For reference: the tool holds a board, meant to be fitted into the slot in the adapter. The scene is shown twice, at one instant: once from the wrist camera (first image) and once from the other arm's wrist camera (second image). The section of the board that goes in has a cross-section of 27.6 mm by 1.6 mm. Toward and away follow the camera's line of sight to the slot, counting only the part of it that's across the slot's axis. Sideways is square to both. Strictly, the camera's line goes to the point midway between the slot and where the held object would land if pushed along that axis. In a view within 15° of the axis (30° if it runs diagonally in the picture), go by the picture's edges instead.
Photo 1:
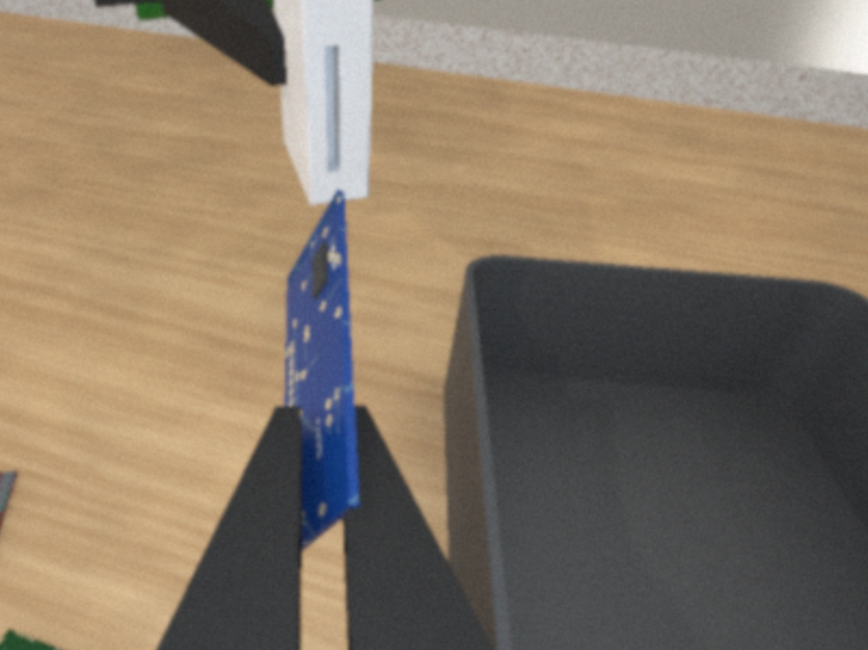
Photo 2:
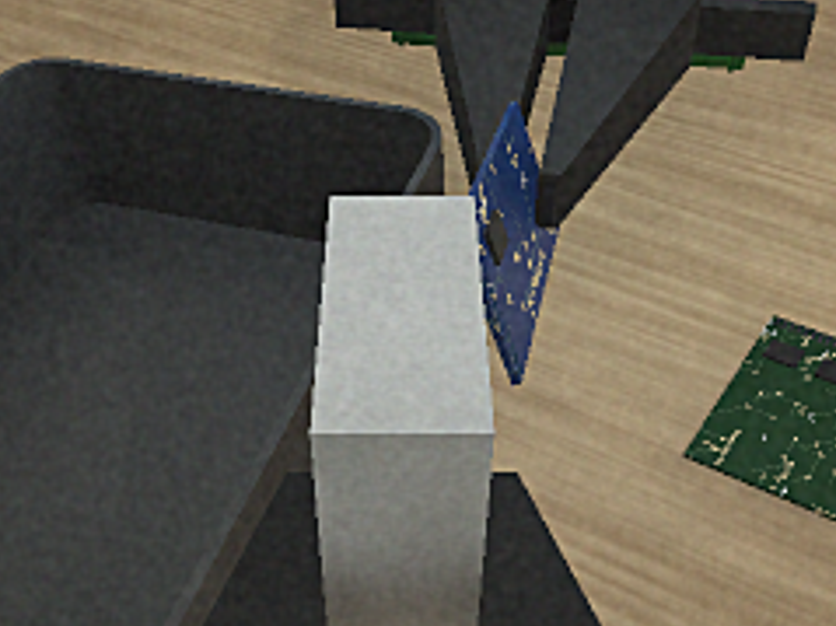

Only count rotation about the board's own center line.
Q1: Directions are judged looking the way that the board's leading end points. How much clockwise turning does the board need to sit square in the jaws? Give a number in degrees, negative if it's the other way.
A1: -24

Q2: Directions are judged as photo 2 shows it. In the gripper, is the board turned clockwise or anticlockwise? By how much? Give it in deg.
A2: 24° anticlockwise

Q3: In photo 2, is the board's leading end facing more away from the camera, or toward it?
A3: toward

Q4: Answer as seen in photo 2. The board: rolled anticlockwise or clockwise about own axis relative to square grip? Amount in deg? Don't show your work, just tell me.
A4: 24° anticlockwise

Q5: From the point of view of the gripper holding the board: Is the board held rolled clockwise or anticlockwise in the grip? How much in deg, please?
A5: 24° clockwise
